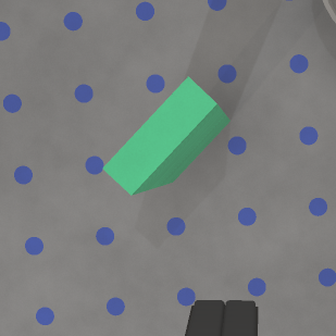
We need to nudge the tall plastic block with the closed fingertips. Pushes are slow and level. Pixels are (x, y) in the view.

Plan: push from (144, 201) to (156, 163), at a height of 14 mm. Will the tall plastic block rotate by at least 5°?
Yes
